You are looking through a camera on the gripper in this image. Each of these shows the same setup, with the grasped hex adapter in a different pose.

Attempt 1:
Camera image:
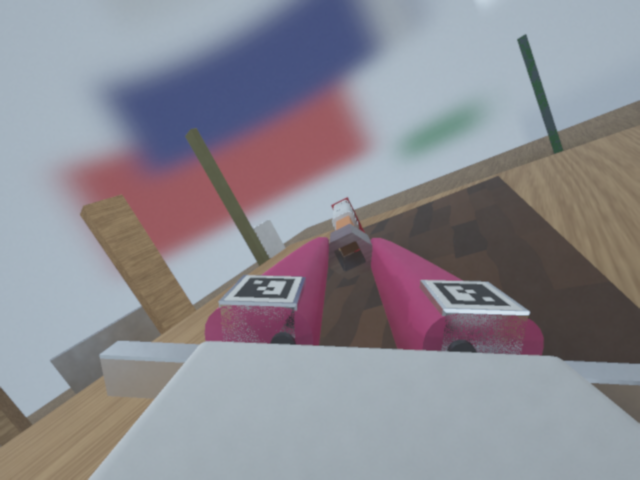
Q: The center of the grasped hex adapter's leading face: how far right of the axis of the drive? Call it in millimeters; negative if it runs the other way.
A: 0

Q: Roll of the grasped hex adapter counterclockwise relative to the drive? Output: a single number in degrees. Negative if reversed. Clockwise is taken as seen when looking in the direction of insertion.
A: 0

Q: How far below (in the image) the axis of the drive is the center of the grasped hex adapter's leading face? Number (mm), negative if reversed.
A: 0

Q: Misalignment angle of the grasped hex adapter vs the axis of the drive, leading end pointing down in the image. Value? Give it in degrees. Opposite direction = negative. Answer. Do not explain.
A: 0

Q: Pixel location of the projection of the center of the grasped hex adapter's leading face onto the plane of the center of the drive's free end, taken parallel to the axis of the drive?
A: (348, 243)

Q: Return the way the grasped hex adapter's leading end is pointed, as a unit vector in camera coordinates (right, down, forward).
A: [0.07, -0.23, 0.97]

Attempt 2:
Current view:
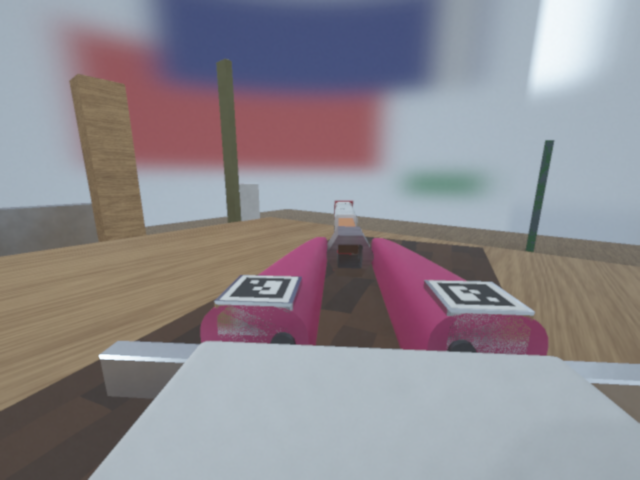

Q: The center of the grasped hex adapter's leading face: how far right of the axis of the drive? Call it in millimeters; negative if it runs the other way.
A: 0

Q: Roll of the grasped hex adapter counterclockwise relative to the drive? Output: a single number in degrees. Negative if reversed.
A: 0

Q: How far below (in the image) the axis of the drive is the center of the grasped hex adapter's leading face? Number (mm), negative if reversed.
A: 0

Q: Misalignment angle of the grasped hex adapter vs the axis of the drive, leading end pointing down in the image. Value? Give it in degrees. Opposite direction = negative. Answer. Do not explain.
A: 0

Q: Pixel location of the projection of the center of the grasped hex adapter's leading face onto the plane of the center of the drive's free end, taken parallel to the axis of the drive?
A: (348, 243)

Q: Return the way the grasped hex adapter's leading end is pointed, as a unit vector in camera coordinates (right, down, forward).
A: [0.07, -0.23, 0.97]

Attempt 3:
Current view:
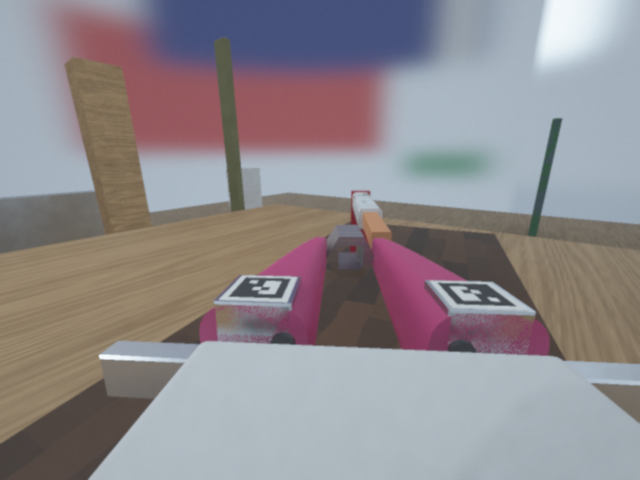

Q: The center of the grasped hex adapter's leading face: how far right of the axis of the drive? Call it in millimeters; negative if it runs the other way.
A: -21

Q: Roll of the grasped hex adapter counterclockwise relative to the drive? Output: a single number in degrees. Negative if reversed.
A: -1

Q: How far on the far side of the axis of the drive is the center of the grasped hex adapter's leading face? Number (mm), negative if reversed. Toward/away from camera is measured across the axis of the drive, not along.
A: -8

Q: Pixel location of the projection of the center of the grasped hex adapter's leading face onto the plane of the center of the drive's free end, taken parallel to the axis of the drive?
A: (345, 240)

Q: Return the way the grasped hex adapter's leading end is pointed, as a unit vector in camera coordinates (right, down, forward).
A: [0.00, -0.28, 0.96]

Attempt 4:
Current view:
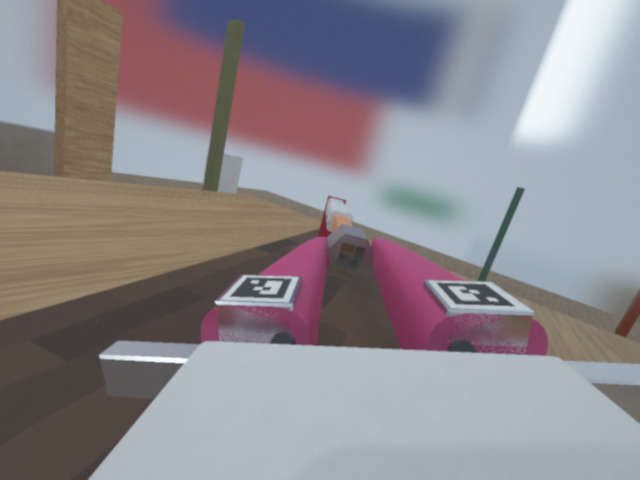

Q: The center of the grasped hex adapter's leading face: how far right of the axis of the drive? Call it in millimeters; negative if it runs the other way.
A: 0

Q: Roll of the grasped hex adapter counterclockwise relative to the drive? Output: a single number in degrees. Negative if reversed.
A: 0

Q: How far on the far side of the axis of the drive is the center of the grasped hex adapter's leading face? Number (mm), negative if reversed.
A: 0

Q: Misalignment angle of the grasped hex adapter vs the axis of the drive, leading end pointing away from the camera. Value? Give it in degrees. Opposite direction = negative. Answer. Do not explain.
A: 0

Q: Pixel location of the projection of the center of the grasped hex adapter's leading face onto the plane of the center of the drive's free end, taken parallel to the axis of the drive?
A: (346, 242)

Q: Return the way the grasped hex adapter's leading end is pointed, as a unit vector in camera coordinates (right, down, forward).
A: [0.01, -0.24, 0.97]

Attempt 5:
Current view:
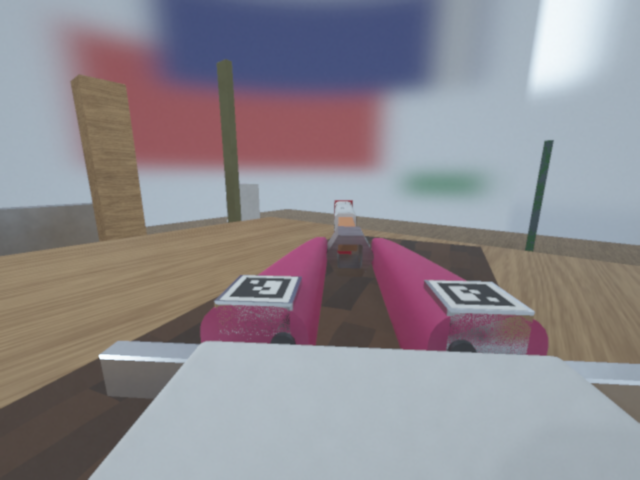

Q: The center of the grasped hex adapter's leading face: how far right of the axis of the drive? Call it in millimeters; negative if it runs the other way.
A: 0

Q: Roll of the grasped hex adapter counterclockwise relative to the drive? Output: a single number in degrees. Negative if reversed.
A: 0

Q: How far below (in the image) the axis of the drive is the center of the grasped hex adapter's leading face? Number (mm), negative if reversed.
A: 0

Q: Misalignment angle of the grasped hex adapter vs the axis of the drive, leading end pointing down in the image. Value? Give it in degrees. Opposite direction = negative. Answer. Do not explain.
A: 0

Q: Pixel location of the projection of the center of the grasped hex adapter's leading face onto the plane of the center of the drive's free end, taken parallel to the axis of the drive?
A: (347, 241)

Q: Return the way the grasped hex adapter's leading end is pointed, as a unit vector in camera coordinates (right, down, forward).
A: [0.07, -0.22, 0.97]
